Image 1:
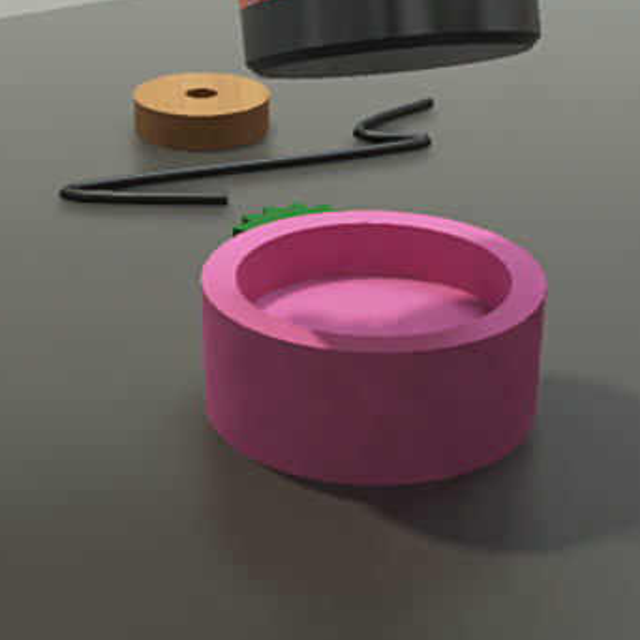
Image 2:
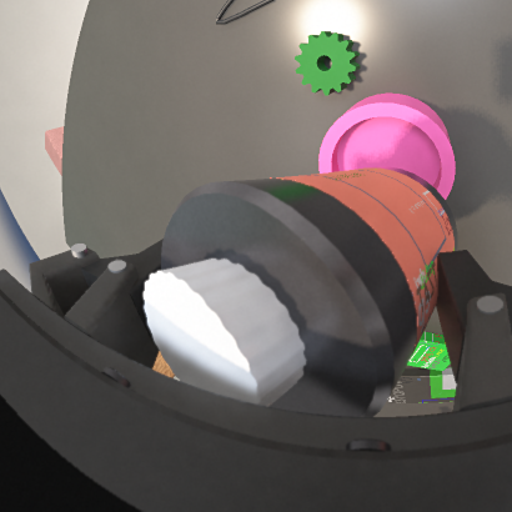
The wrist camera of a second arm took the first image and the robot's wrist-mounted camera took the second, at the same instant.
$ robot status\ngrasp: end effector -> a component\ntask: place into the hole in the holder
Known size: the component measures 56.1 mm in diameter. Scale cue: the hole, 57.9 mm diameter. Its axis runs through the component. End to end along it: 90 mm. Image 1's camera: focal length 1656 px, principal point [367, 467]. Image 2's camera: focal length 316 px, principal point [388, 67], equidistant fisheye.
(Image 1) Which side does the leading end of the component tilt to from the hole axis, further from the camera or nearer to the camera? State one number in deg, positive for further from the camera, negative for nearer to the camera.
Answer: -22

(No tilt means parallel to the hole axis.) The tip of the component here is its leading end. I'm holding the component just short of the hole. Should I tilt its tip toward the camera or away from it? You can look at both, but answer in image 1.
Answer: Away from the camera.

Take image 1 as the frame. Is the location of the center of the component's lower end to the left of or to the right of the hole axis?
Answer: Right

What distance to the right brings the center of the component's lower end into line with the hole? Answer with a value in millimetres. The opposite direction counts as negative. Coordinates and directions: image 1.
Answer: -2.8

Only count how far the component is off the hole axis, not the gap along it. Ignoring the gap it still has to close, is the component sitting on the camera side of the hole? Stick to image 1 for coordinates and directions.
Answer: Yes

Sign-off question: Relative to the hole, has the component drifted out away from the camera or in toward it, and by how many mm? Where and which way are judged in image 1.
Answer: In toward the camera, 9.1 mm
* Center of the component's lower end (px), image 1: [393, 62]
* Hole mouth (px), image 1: [373, 275]
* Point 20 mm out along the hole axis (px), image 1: [376, 184]
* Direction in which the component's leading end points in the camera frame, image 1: [0.09, 0.98, 0.15]
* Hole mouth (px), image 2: [385, 170]
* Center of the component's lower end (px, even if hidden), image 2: [385, 236]
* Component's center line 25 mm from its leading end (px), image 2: [358, 255]
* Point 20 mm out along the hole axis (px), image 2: [380, 187]
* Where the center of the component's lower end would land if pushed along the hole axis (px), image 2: [395, 184]
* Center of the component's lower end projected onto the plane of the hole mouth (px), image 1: [386, 294]

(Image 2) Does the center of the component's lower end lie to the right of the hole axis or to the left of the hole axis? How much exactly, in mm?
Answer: Right, 7.0 mm

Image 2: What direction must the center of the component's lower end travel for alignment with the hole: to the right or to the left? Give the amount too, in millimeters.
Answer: Left, 7.0 mm

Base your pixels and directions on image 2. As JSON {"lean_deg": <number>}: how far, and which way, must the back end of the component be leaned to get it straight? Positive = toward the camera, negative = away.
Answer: {"lean_deg": -15}
